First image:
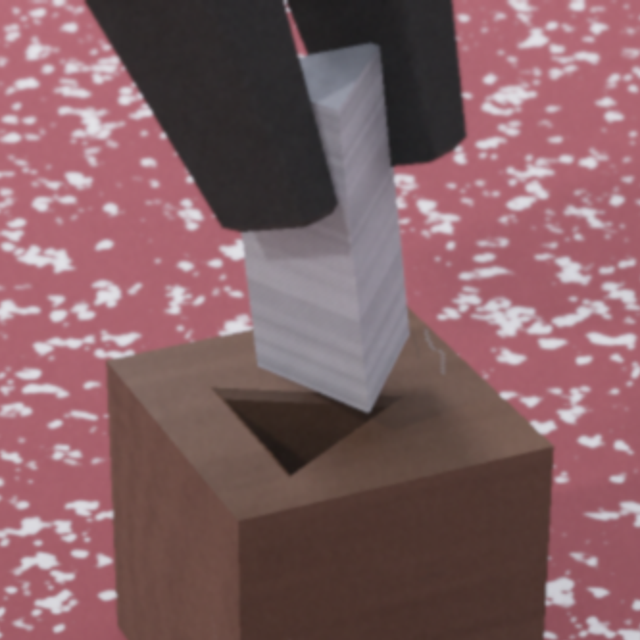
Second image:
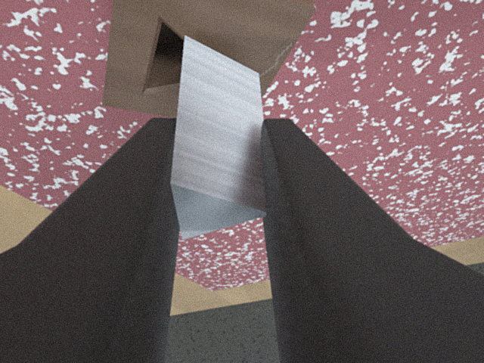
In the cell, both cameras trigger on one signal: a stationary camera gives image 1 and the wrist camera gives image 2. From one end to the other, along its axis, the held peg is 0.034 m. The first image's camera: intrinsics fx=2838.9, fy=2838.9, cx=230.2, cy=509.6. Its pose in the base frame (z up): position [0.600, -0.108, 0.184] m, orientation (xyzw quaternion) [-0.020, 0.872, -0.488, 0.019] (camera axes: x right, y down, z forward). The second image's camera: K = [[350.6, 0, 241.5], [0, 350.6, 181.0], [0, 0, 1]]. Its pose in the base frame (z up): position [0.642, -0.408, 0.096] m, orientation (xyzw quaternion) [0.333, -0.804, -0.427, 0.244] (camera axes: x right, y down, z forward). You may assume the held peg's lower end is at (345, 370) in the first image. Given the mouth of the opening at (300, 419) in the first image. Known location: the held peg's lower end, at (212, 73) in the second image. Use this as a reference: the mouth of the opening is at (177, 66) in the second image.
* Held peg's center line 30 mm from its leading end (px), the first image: (317, 112)
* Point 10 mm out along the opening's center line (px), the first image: (300, 335)
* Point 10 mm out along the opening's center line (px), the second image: (178, 101)
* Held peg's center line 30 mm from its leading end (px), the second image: (209, 192)
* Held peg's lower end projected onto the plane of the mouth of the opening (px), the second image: (211, 63)
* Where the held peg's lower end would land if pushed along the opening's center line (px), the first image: (344, 394)

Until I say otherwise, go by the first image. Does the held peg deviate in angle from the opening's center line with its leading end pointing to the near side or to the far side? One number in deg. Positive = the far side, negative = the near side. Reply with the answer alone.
0

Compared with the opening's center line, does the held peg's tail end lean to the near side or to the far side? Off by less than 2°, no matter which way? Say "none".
none

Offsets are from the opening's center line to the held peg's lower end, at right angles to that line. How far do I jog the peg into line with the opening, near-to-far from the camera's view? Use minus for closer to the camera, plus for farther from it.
-5.4 mm

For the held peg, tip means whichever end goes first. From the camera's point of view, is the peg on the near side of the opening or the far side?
The far side.

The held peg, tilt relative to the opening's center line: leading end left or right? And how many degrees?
Right, 6°

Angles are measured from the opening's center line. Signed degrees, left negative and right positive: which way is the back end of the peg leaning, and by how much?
-6°

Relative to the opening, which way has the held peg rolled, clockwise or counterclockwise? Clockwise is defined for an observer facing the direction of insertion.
Counterclockwise

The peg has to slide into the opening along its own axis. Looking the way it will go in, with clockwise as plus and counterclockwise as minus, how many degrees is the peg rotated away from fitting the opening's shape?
-20°

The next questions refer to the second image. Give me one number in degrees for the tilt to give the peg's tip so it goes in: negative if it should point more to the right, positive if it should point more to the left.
+4°

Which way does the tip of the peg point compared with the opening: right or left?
Right
